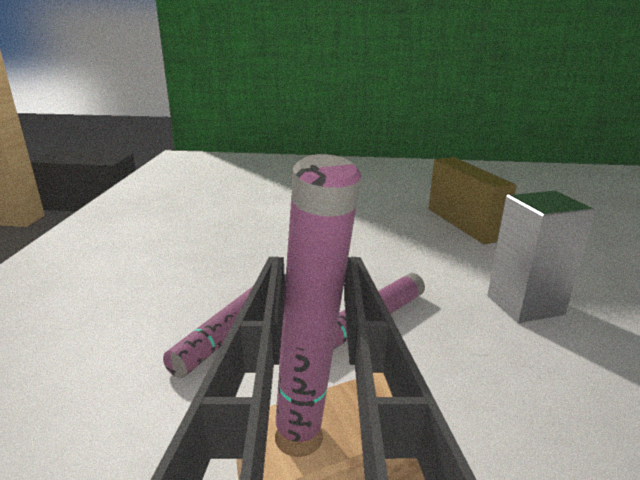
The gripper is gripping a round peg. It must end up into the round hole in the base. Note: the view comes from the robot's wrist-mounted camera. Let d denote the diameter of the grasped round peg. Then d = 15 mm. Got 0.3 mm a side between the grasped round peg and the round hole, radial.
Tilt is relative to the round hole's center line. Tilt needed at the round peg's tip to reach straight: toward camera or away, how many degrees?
Toward, 8°
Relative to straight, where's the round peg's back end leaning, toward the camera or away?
It's leaning toward the camera.
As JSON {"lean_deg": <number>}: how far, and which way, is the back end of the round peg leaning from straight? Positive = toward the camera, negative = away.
{"lean_deg": 8}
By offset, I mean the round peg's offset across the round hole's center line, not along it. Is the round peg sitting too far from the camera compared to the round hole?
Yes
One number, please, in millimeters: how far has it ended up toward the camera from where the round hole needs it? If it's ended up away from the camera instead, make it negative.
-2.6 mm
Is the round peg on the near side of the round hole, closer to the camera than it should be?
No
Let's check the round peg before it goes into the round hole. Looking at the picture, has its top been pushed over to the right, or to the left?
Right
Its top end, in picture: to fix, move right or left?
left
